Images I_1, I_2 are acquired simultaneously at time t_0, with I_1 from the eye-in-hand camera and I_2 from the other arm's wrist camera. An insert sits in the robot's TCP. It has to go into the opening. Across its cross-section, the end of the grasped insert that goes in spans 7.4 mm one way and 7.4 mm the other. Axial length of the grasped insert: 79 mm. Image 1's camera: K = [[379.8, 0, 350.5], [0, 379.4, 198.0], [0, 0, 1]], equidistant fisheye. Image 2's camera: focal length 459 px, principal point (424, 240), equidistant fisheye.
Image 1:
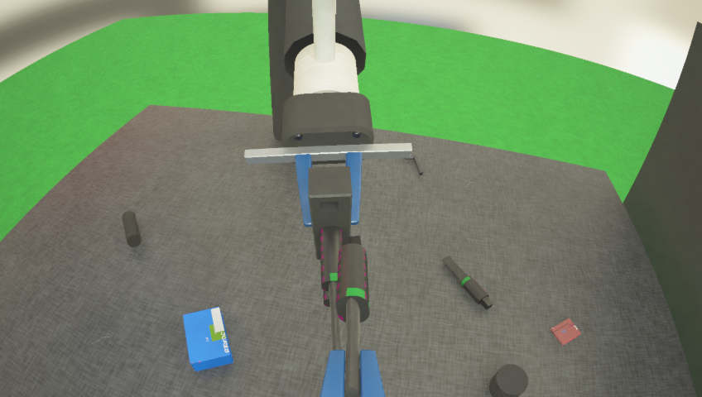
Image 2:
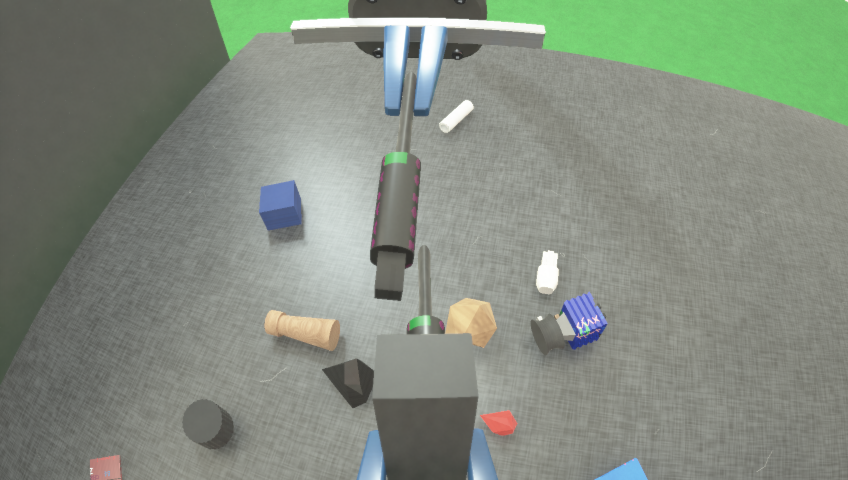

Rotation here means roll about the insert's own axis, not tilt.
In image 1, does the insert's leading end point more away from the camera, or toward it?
away
